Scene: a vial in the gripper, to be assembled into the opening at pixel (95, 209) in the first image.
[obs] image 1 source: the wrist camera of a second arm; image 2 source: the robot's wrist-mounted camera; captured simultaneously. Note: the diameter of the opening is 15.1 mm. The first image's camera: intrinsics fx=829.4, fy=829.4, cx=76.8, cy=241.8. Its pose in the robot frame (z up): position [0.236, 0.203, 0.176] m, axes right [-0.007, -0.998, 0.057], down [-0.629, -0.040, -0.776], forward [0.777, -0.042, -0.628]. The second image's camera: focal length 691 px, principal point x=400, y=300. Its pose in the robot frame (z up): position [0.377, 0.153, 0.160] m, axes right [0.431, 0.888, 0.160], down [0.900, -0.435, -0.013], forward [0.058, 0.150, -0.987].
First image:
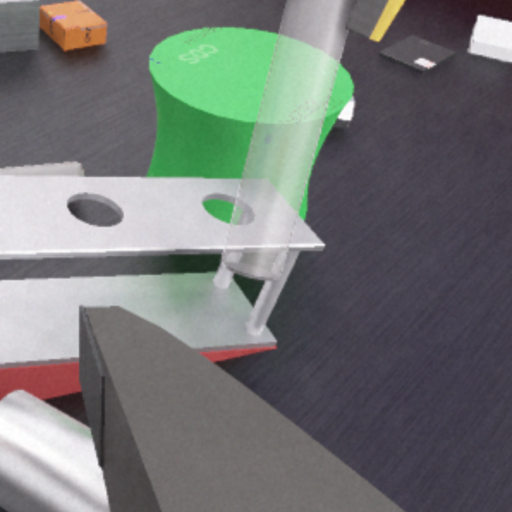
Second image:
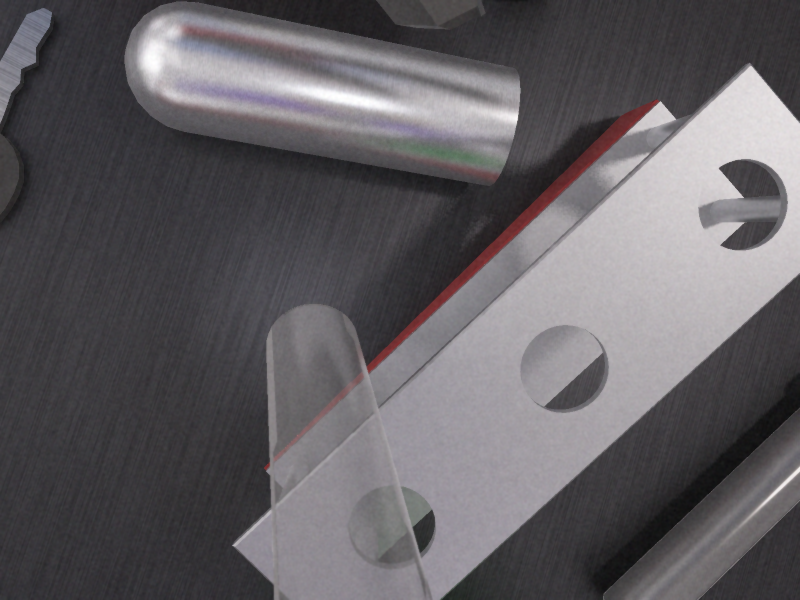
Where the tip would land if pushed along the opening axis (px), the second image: x=315, y=336
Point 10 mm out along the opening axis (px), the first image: x=104, y=176
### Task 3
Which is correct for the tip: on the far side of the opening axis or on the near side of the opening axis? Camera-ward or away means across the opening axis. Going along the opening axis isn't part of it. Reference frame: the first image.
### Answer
Near side
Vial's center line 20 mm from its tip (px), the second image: x=323, y=413
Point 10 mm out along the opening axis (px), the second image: x=581, y=382
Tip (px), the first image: x=249, y=271
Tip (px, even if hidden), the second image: x=312, y=342
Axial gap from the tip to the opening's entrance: 6 mm
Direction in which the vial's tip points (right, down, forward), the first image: [-0.20, 0.95, 0.24]
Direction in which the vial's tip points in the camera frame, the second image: [-0.19, -0.42, 0.89]
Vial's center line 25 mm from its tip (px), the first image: x=277, y=168
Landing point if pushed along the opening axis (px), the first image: x=241, y=289
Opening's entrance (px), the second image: x=564, y=369
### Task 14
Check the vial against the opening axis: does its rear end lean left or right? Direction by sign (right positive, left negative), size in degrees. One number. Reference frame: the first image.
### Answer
-6
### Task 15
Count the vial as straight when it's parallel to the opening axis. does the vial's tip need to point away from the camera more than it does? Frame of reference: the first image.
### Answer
yes
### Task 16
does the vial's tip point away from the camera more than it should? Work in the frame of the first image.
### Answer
no
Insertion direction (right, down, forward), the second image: [-0.03, -0.11, 0.99]
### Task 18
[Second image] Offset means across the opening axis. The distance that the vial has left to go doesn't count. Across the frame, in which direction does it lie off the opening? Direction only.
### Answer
left
